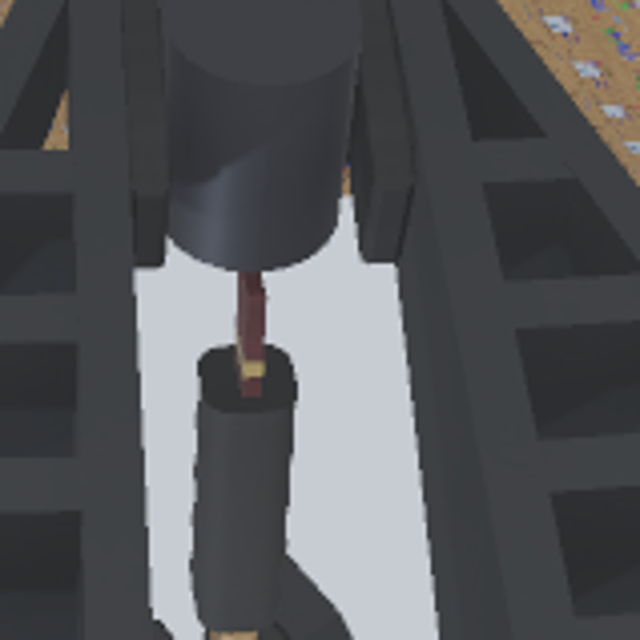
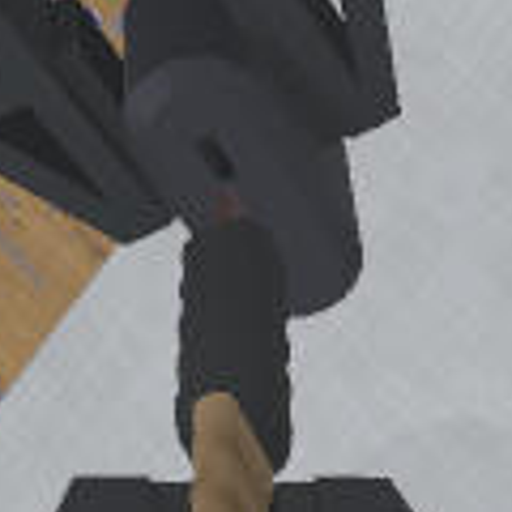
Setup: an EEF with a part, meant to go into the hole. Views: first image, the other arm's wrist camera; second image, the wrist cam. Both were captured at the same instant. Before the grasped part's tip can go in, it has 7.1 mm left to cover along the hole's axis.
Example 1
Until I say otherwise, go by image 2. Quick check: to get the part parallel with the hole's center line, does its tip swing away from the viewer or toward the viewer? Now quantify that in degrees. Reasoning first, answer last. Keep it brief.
Tip at (234, 208)
30 mm back along its center line: (233, 445)
If it were straight, that would be at (258, 497)
The difference has a component of 50.6 px toward the viewer
At about 12.82 px/mm, that's 50.6 / 12.82 = 3.9 mm
Its rear end leans asin(3.9 / 30) = 7° that way, so its tip points away from the viewer
Answer: Toward, 7 degrees
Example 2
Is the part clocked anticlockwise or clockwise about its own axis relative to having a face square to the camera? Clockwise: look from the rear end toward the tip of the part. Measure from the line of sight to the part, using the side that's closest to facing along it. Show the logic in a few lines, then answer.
Across its tip, its midline runs from (226, 211) to (242, 205)
Square to the camera, that would run from (226, 208) to (243, 208)
So it's rolled about 25° anticlockwise
Answer: Anticlockwise
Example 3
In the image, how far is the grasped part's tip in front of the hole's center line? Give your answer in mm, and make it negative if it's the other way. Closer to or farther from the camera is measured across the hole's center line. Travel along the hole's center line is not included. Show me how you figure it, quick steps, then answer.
Image 2: tip at (234, 208), hole at (216, 159)
Image 1: tip at (252, 276), hole at (242, 196)
Let g be the gap along the axis, d the offset away from image 2's camera, and s the offset to the right in image 2
s ≈ 1.0 mm
In image 2 it looks 3.5 mm out along the axis: 0.55 g + 0.83 d = 3.5
In image 1 it looks 5.0 mm out along the axis: 0.72 g - 0.59 d - 0.37 s = 5.0
Solving: g = 7.1 mm, d = -0.5 mm
Answer: 0.5
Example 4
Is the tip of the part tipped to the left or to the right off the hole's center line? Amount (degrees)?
Right, 2 degrees
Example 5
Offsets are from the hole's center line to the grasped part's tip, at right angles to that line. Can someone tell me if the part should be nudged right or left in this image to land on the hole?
It should be nudged left.
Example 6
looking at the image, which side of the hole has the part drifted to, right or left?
right
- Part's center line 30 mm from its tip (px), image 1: (234, 602)
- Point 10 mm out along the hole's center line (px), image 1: (232, 308)
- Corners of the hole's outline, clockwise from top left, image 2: (194, 143), (212, 134), (238, 174), (220, 183)
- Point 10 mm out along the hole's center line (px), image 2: (222, 239)
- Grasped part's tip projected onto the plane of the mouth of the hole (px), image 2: (229, 152)
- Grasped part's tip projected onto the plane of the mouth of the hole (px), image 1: (260, 196)
